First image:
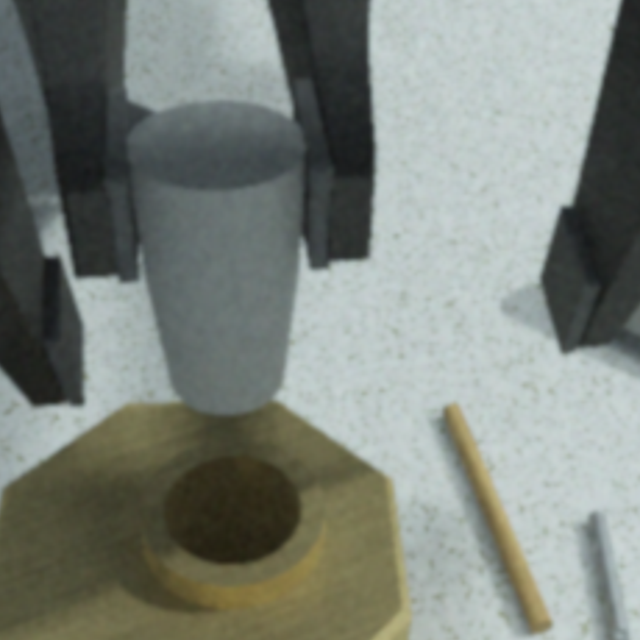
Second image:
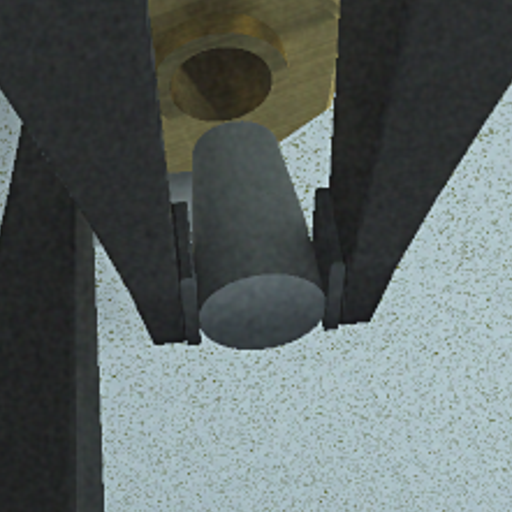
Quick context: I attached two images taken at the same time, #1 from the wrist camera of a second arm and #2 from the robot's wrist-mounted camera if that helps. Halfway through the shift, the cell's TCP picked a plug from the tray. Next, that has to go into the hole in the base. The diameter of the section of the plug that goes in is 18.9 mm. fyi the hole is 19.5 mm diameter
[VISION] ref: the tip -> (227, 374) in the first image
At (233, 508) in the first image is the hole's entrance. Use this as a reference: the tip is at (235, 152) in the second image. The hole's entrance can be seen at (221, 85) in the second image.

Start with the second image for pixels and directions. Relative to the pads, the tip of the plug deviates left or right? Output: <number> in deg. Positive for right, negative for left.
-1
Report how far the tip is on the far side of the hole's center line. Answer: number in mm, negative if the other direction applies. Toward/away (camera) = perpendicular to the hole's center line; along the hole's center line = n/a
-5.3
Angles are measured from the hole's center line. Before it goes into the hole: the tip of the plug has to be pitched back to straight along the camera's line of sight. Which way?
Toward the lens
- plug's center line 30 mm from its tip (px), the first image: (218, 177)
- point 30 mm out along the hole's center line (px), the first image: (228, 354)
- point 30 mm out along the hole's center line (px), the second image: (242, 211)
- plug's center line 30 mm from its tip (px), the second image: (258, 290)
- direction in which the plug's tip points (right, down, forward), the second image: [-0.13, -0.80, 0.58]
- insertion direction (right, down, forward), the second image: [-0.14, -0.83, 0.53]
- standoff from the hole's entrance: 21.3 mm
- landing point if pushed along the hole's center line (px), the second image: (220, 65)
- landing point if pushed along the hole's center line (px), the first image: (230, 479)
